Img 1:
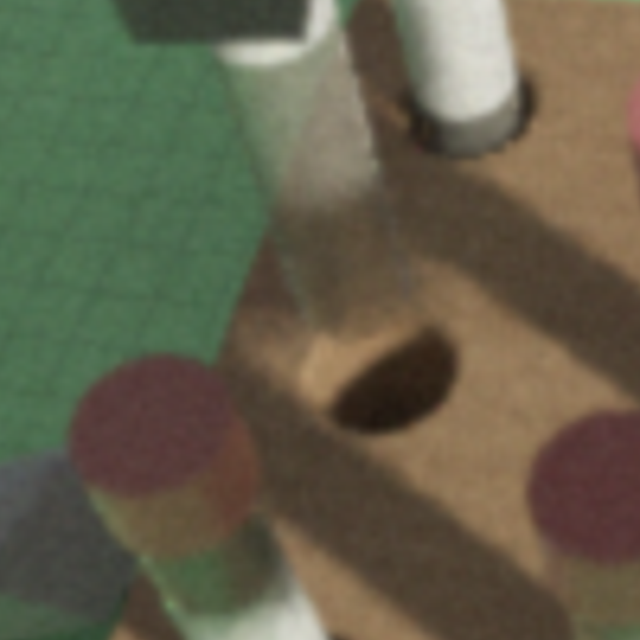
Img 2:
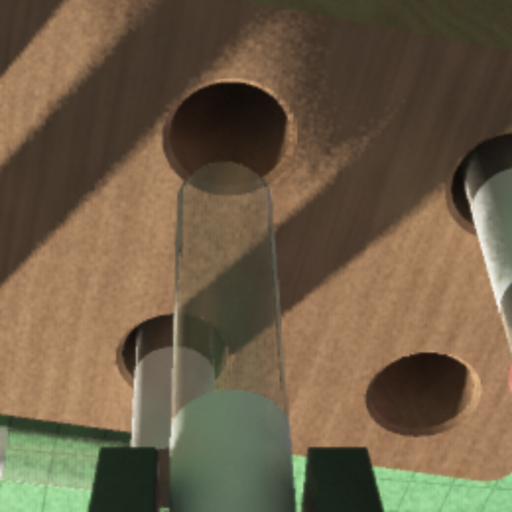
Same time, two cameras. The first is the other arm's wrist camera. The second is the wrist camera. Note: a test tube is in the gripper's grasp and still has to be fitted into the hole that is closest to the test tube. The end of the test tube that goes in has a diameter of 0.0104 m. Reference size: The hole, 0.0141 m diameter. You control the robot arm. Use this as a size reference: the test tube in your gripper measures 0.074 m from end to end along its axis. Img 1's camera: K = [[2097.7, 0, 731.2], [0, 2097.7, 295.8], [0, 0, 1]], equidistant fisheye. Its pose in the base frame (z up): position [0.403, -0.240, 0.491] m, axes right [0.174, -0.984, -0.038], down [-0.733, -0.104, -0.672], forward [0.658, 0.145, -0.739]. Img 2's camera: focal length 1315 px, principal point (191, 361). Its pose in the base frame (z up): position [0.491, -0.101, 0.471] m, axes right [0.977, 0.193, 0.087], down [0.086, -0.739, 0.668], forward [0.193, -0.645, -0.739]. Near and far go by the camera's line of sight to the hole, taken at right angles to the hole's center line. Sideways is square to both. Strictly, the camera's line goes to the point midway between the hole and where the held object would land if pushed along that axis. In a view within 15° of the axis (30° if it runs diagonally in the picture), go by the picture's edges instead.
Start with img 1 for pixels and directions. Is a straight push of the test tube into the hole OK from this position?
Yes. It's lined up and straight, so slide it straight in.
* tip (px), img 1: (356, 299)
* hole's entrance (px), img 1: (381, 369)
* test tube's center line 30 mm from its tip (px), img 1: (285, 74)
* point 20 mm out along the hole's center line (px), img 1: (340, 238)
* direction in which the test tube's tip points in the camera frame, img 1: [0.05, 0.60, 0.80]
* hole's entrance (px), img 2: (229, 139)
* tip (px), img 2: (223, 198)
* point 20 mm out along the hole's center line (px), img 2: (233, 240)
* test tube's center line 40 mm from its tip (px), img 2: (231, 460)
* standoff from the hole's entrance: 12 mm
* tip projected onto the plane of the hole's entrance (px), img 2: (222, 139)
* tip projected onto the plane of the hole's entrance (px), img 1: (381, 376)

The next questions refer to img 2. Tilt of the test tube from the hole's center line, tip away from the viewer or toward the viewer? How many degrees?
0°

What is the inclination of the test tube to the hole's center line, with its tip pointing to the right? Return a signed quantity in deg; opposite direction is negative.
0

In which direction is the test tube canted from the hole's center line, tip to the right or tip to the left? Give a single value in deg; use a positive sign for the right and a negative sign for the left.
0
